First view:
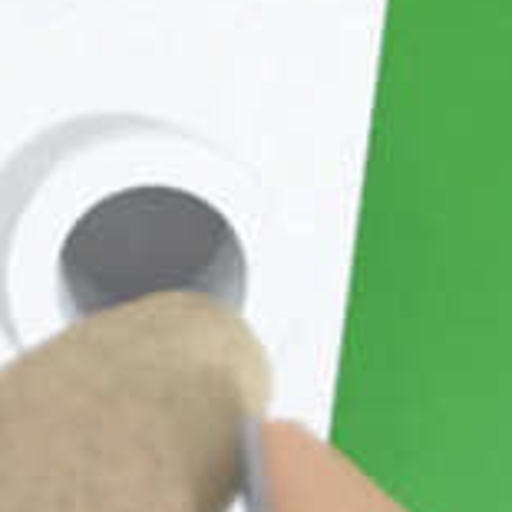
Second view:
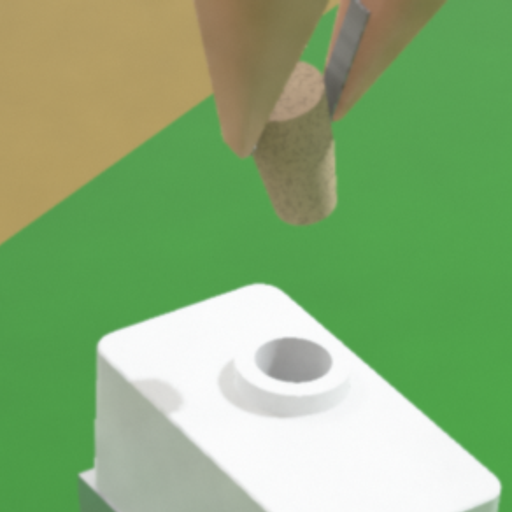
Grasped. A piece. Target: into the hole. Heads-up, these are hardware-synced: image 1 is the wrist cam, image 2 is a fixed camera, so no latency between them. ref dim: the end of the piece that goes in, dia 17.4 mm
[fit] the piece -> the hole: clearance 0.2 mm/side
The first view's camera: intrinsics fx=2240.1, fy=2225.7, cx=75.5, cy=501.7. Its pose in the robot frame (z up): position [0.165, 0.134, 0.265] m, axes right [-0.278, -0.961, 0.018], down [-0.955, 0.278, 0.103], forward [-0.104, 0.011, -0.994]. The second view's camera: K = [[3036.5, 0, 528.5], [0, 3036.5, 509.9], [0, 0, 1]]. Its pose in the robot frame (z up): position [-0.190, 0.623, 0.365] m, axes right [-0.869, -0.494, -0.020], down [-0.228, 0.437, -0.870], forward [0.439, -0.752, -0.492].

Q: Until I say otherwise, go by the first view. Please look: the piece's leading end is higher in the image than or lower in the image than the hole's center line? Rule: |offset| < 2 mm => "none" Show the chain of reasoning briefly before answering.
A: Tip at [183, 381], hole at [151, 280]
Gap along the axis ≈ 40.9 mm
Pushed straight in, it lands at [163, 270]
Its miss has a component of 10.0 px up in the image
Scale that way ≈ 10.78 px/mm
Offset = 10.0 / 10.78 = 0.9 mm
Answer: none
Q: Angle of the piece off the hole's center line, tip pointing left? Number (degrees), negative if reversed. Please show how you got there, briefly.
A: Tip at [183, 381]
30 mm back along its center line: [60, 503]
If it were straight, that would be at [206, 503]
The difference has a component of 145.2 px left
At about 16.45 px/mm, that's 145.2 / 16.45 = 8.8 mm
Its back end leans asin(8.8 / 30) = 17° that way, so its tip points right
Answer: -17
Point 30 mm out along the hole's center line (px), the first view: [163, 358]
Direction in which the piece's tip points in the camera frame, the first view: [0.29, -0.30, 0.91]
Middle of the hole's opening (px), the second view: [293, 359]
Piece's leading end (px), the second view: [305, 202]
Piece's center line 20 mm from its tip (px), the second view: [290, 135]
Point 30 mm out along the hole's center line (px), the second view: [301, 248]
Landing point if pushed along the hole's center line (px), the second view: [294, 356]
